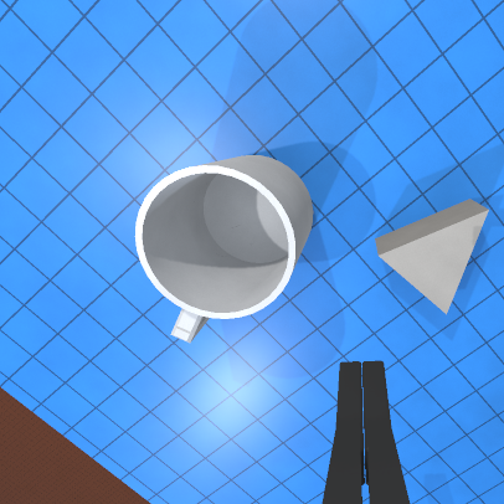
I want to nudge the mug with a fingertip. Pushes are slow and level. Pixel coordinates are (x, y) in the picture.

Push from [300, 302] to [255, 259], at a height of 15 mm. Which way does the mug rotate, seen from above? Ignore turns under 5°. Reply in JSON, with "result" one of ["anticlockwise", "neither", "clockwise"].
{"result": "clockwise"}
